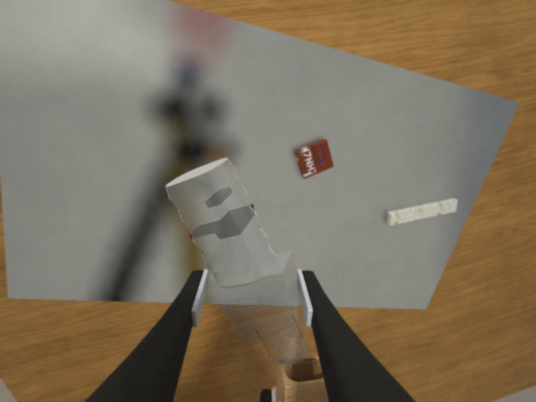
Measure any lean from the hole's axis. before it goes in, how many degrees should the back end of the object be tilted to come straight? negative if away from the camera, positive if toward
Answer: -7°
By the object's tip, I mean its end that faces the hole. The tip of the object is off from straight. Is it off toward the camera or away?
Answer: away
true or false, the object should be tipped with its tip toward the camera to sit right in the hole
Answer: true
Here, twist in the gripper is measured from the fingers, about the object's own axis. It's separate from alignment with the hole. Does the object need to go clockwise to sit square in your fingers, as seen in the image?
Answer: No
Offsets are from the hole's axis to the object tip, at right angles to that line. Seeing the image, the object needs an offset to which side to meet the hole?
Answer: The right
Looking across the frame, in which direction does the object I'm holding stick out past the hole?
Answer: To the left.
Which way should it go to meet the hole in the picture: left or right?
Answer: Right
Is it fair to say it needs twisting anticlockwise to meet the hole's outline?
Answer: Yes
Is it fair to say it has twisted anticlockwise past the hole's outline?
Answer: No
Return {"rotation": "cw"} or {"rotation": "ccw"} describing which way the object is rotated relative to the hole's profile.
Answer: {"rotation": "cw"}
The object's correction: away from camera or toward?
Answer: Toward the camera.
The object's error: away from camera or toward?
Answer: Away from the camera.
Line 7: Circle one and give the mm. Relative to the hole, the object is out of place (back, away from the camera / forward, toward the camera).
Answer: Back, away from the camera, 1.6 mm
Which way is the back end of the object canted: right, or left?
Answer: It's canted left.
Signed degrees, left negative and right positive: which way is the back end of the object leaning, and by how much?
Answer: -23°
